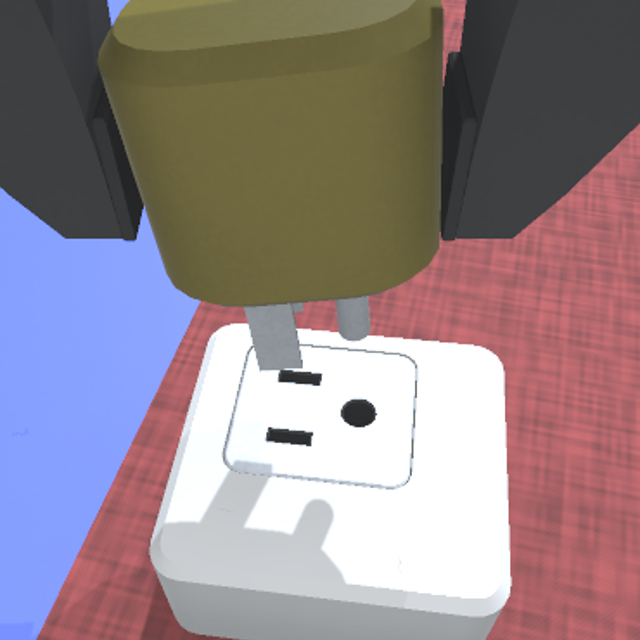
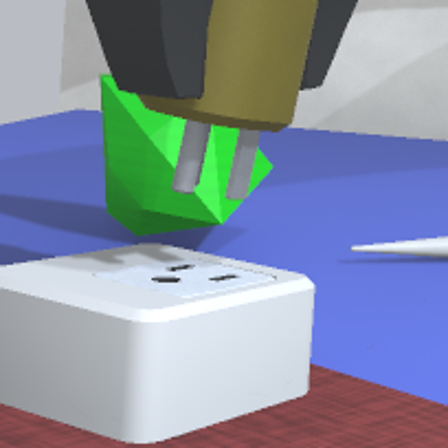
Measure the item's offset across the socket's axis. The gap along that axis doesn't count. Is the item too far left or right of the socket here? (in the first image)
left

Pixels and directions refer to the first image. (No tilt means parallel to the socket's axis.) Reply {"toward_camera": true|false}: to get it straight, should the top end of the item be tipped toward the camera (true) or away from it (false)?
{"toward_camera": true}

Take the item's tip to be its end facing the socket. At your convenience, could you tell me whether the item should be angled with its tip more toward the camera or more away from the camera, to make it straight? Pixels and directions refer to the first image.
Away

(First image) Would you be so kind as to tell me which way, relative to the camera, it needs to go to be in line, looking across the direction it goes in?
Toward the camera

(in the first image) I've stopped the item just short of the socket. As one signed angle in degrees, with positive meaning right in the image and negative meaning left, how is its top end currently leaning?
-6°

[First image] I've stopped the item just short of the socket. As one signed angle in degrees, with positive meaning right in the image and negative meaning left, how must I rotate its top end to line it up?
6°

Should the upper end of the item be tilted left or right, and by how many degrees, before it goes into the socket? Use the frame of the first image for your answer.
Right, 6 degrees

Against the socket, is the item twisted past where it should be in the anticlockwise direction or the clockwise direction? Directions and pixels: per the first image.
anticlockwise

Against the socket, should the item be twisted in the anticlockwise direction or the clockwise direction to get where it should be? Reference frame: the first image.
clockwise
